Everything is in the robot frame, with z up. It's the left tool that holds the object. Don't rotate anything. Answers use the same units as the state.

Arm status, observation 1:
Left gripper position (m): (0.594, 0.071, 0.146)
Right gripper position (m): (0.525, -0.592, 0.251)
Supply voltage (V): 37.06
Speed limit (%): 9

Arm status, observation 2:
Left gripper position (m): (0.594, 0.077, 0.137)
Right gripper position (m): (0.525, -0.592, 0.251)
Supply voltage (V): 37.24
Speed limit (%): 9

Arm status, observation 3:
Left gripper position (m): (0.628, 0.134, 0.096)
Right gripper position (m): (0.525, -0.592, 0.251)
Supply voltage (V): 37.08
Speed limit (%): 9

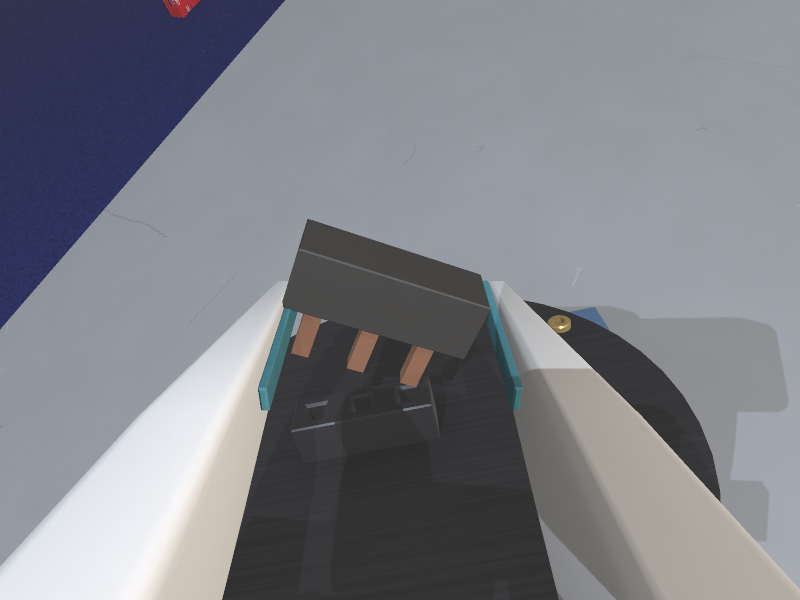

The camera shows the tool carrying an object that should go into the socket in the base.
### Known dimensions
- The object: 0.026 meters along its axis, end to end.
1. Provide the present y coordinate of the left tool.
0.134 m
